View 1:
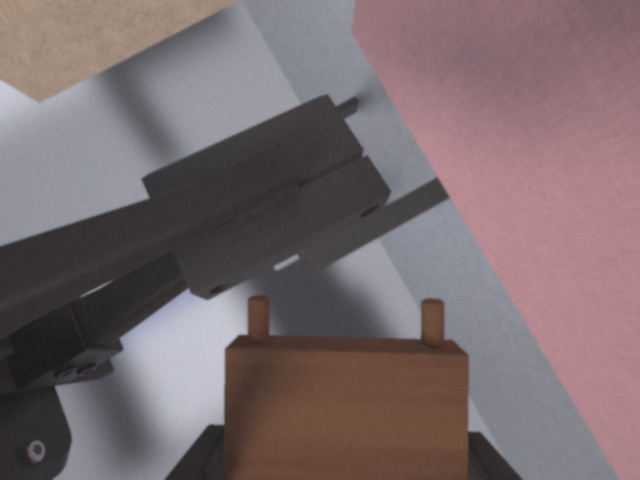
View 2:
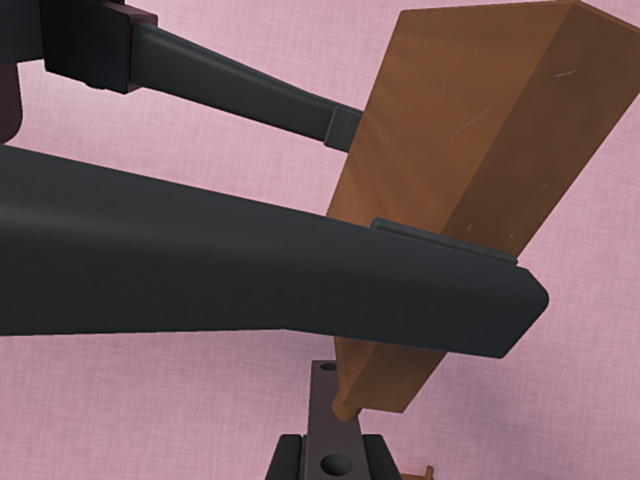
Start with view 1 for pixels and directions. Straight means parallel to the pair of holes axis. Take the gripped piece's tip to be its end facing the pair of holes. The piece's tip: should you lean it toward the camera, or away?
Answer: away
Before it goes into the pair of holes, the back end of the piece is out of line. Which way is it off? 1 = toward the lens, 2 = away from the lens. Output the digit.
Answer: 2
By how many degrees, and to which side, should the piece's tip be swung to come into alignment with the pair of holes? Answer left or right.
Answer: 29.2 degrees, left
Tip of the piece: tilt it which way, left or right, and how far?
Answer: 29.2° to the left
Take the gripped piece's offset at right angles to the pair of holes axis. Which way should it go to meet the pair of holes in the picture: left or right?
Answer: Left
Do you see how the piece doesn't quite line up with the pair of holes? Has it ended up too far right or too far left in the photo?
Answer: It's ended up too far right.
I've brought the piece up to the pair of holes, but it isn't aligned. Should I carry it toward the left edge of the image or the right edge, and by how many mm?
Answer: The left edge, 4 mm
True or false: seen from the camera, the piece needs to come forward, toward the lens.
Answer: True
